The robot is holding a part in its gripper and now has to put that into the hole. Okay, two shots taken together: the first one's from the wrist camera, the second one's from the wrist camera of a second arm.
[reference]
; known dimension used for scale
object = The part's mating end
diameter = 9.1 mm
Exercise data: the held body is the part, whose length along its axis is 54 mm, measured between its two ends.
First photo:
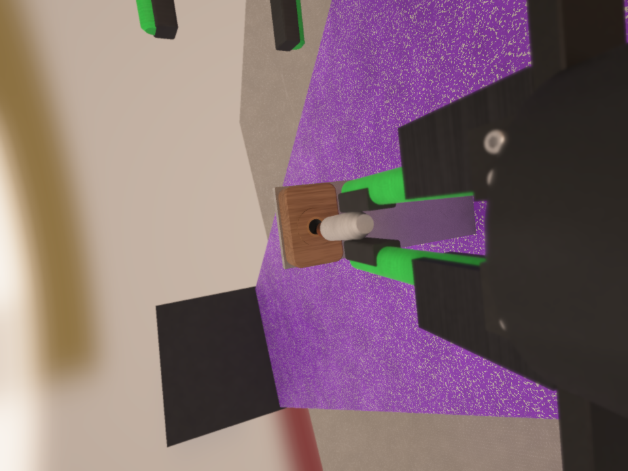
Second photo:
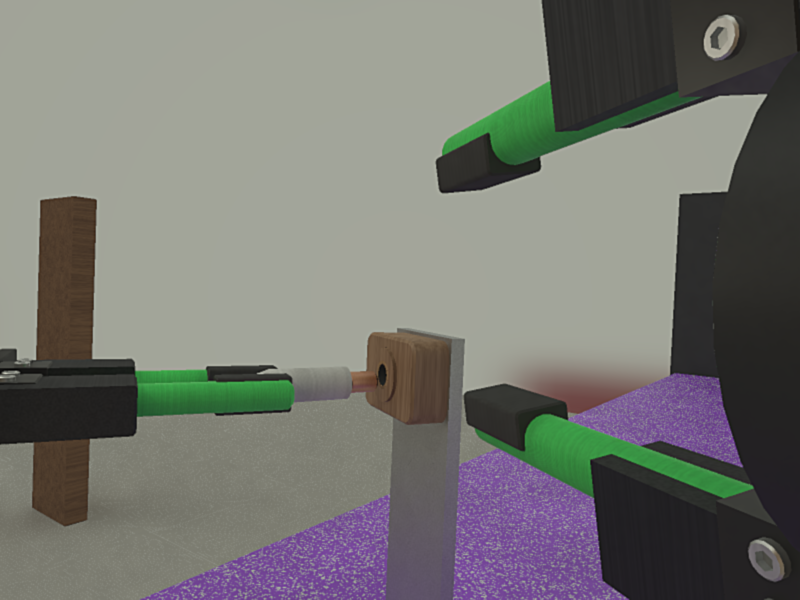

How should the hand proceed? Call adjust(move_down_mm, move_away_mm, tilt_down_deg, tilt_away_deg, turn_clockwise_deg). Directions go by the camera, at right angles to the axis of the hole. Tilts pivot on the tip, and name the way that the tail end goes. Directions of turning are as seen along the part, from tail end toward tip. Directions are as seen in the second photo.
adjust(-2.6, -2.8, -1, 4, 0)
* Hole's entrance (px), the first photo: [316, 226]
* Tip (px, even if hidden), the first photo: [322, 229]
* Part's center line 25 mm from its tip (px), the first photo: [339, 227]
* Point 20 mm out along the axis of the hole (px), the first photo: [328, 227]
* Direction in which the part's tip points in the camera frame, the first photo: [-0.33, 0.05, 0.94]
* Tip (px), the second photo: [374, 381]
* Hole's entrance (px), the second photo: [382, 374]
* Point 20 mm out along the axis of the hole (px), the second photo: [338, 375]
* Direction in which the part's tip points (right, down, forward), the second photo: [0.87, 0.02, 0.48]
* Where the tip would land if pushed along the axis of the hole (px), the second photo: [380, 380]
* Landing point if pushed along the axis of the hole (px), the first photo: [321, 229]
